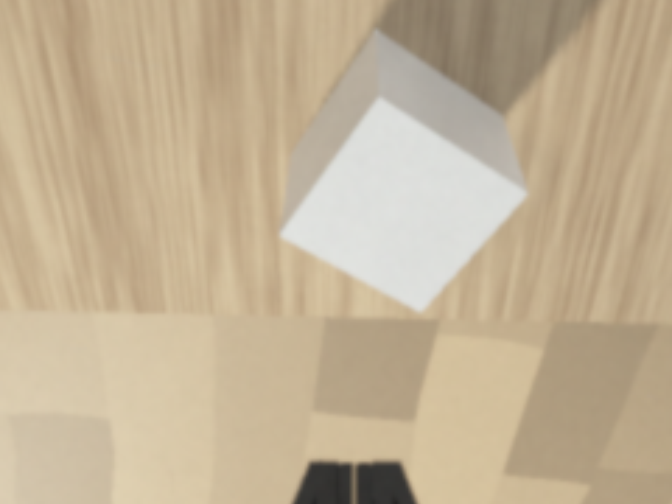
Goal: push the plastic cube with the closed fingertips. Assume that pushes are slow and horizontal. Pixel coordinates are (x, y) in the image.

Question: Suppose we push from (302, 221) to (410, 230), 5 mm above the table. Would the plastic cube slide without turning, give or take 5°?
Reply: No
